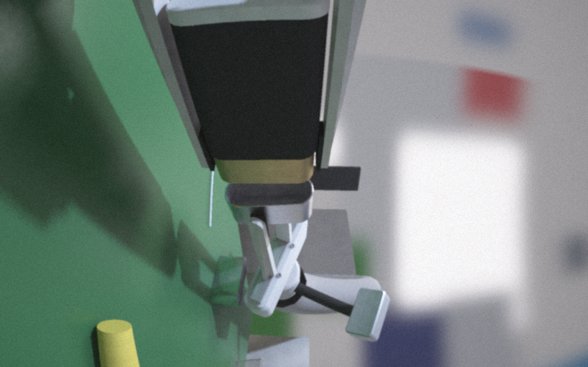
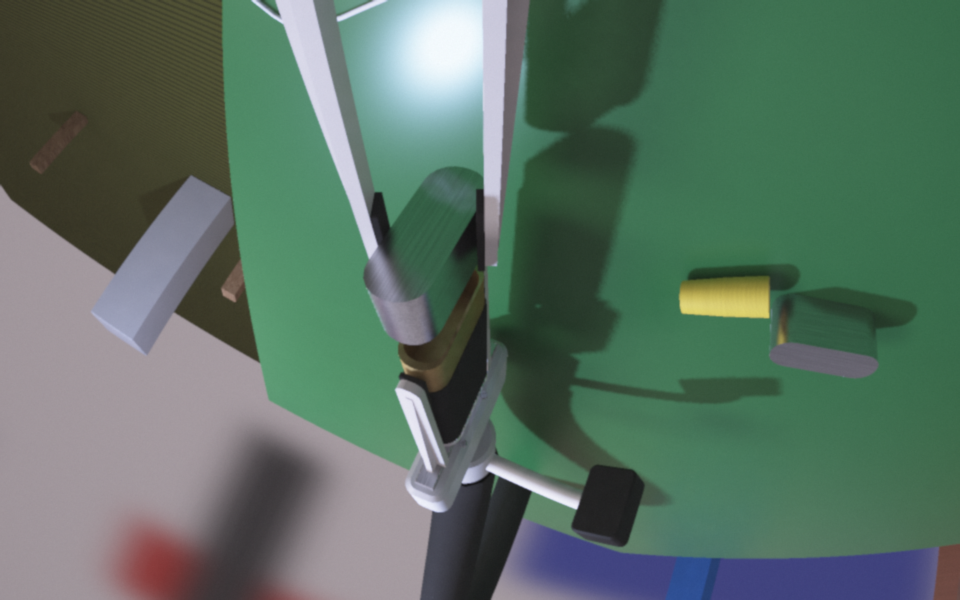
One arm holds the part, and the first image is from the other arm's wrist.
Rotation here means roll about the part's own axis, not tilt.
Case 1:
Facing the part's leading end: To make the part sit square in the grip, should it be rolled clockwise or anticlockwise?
Clockwise
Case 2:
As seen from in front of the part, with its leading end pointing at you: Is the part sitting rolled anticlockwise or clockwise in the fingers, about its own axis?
Anticlockwise
